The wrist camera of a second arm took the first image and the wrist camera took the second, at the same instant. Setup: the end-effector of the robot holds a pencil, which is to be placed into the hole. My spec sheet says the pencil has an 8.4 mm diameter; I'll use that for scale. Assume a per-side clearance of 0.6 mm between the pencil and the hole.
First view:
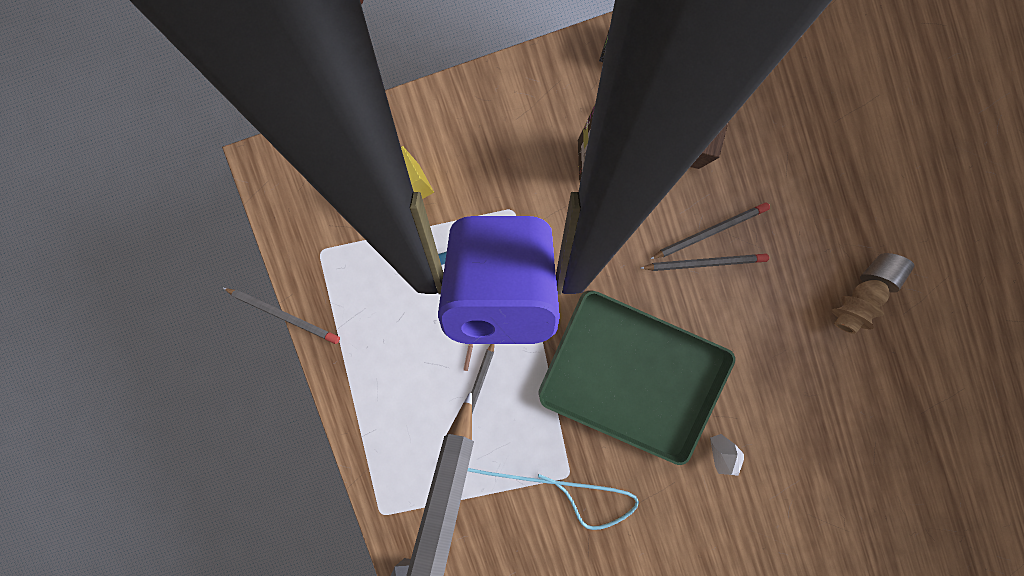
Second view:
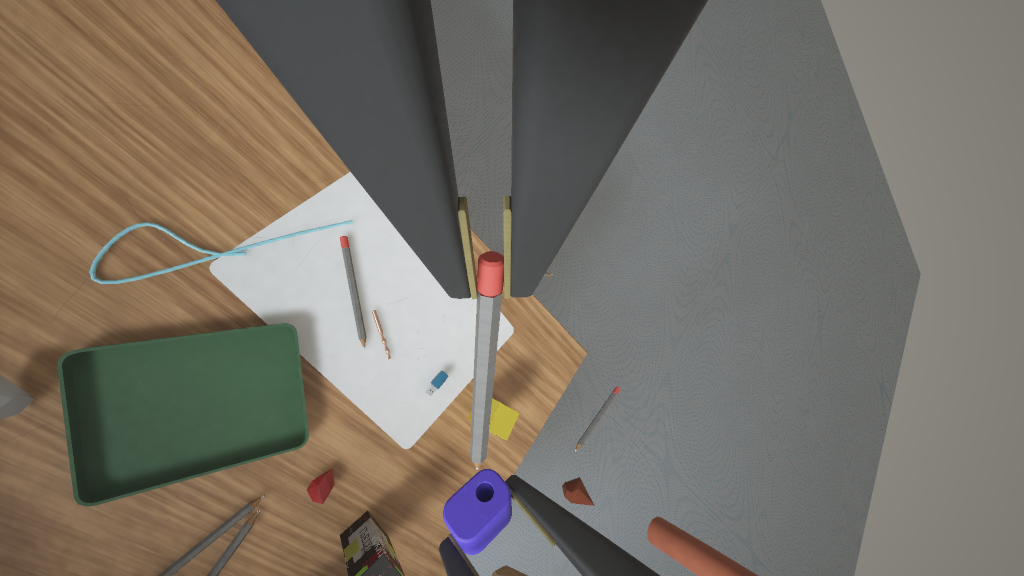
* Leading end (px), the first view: (470, 393)
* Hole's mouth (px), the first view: (478, 329)
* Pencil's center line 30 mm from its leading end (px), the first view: (440, 512)
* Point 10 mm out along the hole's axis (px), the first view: (476, 359)
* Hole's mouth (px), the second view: (484, 491)
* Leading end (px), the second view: (477, 468)
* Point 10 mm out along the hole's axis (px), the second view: (483, 486)
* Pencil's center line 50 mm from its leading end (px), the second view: (481, 411)
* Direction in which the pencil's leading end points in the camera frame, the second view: [-0.09, 0.79, 0.60]
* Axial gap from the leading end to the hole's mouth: 17.5 mm
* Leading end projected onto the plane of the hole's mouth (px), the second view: (479, 479)
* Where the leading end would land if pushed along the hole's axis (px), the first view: (474, 339)
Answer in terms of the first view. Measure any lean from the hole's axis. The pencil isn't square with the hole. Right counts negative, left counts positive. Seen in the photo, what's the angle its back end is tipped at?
10.0°
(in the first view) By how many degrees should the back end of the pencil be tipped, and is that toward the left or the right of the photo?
10.0°, toward the right.
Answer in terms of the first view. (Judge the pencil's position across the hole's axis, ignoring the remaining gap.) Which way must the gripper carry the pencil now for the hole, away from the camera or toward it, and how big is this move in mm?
Toward the camera, 6.6 mm.
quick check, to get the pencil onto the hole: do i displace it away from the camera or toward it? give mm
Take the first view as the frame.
toward the camera, 6.6 mm
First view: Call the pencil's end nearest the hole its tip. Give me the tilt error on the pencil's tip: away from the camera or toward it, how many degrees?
Toward the camera, 3.6°
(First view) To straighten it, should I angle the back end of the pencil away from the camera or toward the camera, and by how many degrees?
Toward the camera, 3.6 degrees
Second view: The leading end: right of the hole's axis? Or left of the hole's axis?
Left
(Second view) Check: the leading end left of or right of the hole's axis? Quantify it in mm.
Left, 1.1 mm
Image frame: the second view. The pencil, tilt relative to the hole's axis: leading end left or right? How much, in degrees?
Left, 8.3 deg
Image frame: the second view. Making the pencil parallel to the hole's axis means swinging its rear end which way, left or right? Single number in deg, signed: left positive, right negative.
8.3
